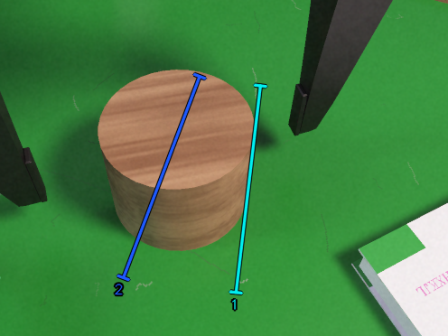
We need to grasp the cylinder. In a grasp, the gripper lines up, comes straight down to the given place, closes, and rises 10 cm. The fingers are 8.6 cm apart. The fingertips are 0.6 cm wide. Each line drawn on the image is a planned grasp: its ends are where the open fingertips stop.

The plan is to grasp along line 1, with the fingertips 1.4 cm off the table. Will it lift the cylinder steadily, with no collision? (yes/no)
no
